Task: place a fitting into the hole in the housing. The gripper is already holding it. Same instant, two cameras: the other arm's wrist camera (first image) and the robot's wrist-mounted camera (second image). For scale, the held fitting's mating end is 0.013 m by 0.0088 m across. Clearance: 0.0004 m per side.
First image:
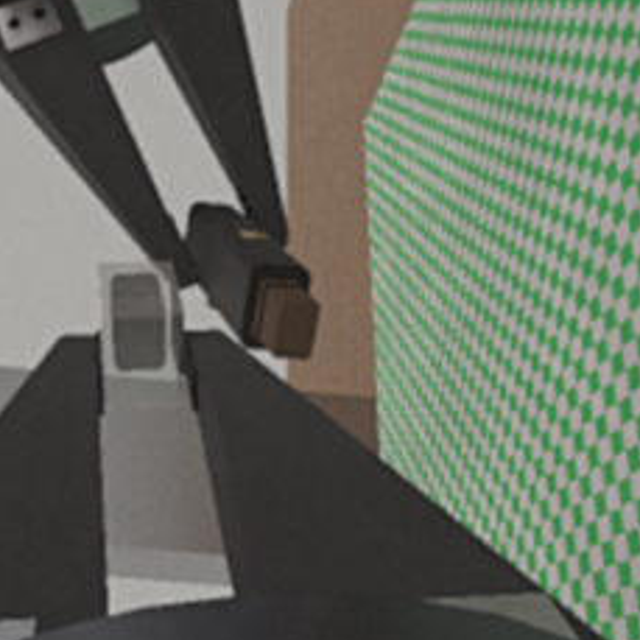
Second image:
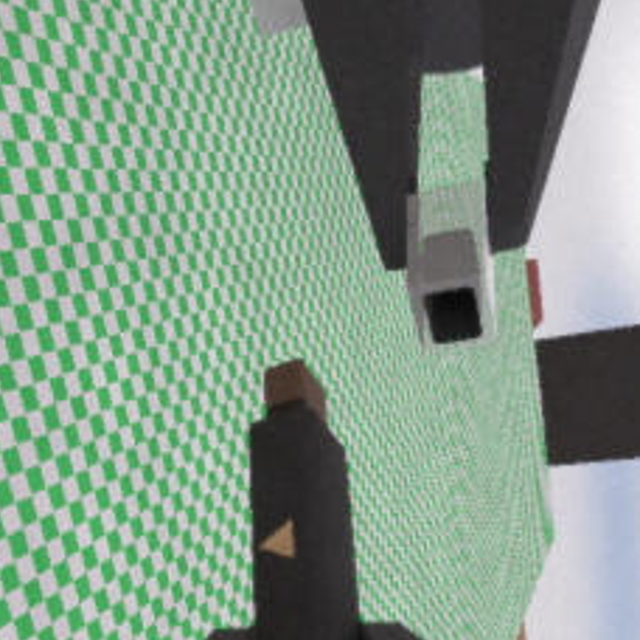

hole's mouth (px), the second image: x=452, y=316
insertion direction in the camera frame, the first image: [0.05, 0.38, -0.92]
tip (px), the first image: x=297, y=331
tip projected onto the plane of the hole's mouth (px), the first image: x=299, y=336
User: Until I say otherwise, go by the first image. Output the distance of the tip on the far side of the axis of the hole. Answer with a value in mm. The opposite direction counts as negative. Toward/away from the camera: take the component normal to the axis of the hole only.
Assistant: +18.4
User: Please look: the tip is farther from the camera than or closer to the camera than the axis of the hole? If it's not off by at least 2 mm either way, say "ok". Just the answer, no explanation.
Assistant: farther
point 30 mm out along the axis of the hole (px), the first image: x=127, y=254
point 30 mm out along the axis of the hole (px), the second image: x=455, y=447
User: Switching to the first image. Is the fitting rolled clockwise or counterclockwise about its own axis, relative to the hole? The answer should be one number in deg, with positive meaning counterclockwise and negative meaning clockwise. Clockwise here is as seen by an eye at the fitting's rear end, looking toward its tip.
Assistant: +8
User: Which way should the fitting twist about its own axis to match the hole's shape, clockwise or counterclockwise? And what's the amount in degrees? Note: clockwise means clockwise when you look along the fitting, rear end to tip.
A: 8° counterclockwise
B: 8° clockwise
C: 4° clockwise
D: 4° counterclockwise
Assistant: B
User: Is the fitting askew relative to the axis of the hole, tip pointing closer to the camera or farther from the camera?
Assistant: closer
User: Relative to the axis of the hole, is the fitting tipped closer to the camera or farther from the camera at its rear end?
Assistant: farther
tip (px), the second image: x=294, y=380
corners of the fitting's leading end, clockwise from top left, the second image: x=262, y=369, x=300, y=356, x=325, y=390, x=289, y=402
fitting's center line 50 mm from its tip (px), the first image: x=234, y=264
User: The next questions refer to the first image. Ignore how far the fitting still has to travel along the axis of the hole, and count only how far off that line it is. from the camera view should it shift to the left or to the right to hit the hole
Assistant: to the left
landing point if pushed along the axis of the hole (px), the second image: x=295, y=371
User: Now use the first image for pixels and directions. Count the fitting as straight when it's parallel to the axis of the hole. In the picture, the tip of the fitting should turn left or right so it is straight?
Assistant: left
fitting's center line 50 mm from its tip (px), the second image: x=307, y=604
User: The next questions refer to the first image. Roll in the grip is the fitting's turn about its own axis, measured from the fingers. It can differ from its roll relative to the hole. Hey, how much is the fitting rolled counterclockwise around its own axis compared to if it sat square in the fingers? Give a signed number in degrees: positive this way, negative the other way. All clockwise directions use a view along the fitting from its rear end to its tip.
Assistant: +27
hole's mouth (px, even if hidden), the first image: x=134, y=305
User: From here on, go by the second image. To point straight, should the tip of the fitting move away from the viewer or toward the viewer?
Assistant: away
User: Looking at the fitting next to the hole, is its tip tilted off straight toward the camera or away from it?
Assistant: Its tip is tilted off toward the camera.
